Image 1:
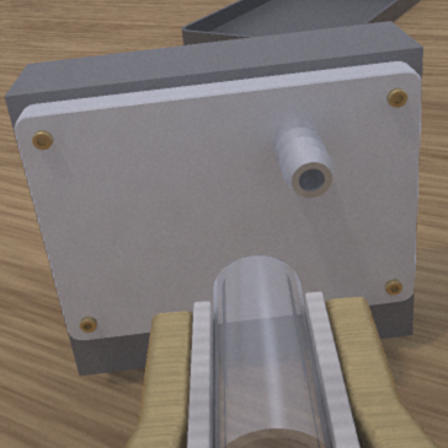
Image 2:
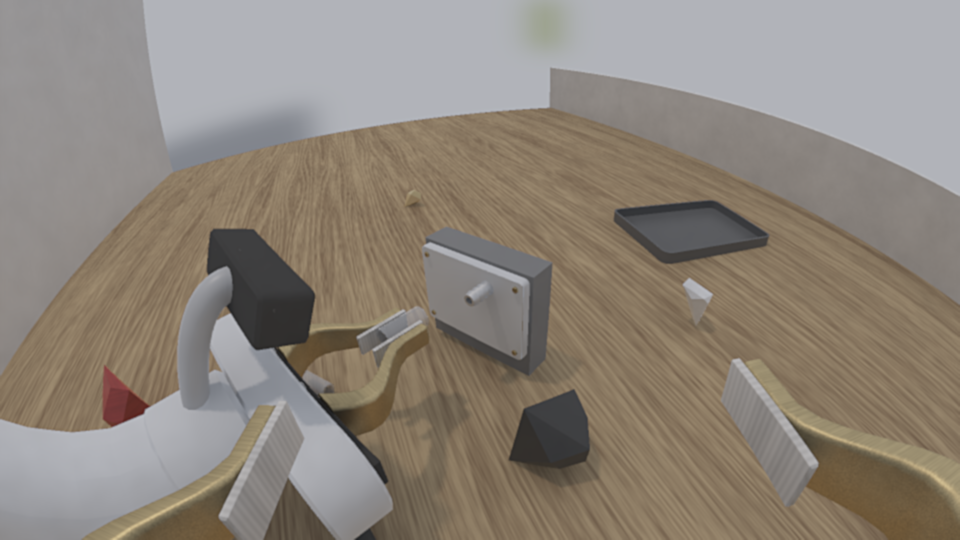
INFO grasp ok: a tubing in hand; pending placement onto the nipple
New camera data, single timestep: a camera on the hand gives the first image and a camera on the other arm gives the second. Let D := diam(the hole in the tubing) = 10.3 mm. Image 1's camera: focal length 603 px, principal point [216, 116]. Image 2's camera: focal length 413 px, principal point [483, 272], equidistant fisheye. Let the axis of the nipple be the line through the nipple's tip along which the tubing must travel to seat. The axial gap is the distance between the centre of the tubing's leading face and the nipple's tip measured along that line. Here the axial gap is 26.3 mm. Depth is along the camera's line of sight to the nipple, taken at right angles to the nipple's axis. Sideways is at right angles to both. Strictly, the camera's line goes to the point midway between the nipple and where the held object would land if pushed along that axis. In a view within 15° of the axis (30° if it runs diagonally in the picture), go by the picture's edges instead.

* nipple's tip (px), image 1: [311, 180]
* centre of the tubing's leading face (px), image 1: [256, 289]
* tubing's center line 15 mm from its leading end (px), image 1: [264, 370]
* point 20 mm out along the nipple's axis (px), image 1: [337, 244]
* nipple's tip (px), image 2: [469, 300]
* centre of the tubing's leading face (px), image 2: [421, 316]
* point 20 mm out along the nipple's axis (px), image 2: [446, 317]
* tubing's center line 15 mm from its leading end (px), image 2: [401, 328]
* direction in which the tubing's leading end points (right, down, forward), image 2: [0.67, -0.41, 0.62]
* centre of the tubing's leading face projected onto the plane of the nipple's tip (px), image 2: [452, 295]
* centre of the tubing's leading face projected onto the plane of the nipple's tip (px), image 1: [240, 196]

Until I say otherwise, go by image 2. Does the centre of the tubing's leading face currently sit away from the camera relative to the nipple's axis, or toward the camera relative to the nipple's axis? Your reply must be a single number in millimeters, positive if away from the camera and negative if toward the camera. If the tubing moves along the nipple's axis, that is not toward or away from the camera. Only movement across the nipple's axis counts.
11

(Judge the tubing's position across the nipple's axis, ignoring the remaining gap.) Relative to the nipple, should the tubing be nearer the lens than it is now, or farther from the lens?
Nearer

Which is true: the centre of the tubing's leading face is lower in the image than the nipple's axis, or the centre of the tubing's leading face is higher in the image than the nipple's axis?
higher

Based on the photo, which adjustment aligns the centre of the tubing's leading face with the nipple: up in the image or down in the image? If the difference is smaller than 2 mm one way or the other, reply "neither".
down

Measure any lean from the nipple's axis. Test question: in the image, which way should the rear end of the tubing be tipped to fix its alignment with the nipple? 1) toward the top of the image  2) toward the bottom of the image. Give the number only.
2

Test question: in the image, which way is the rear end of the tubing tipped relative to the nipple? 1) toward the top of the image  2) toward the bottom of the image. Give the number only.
1

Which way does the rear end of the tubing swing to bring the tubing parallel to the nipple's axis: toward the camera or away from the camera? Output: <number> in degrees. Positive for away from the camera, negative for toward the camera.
-2
